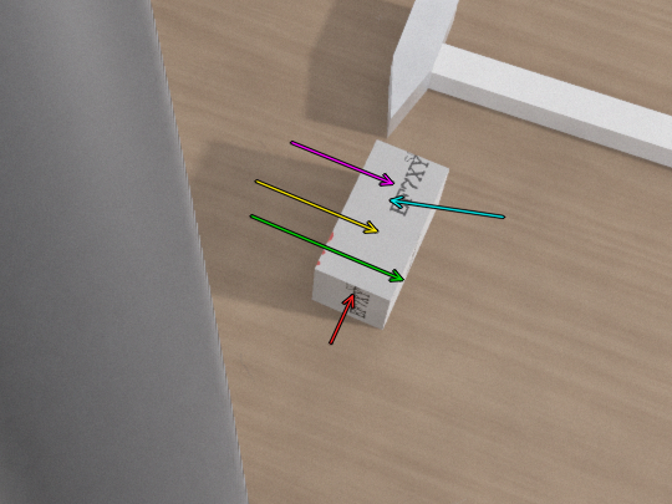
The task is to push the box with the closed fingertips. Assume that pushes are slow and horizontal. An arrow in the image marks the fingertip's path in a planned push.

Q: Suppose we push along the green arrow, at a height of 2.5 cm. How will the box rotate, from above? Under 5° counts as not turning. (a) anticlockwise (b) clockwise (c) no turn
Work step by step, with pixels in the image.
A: The push goes from (251, 216) to (401, 279).
In the image, it goes mostly right.
The center of mass is at (379, 234). Projected to the push's height, it's at (380, 229).
The push's line passes below the center of mass.
Pushing right, below the center of mass, turns it counterclockwise.
Answer: a
